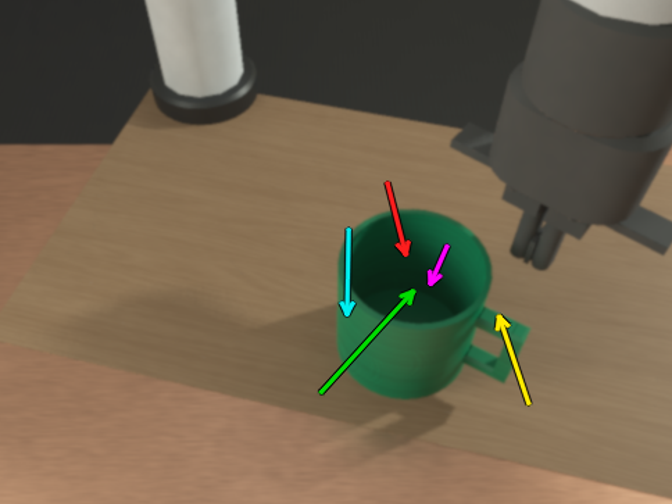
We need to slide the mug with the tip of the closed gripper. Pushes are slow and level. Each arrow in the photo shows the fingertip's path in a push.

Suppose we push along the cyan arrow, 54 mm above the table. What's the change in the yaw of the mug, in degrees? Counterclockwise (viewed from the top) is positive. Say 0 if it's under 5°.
45
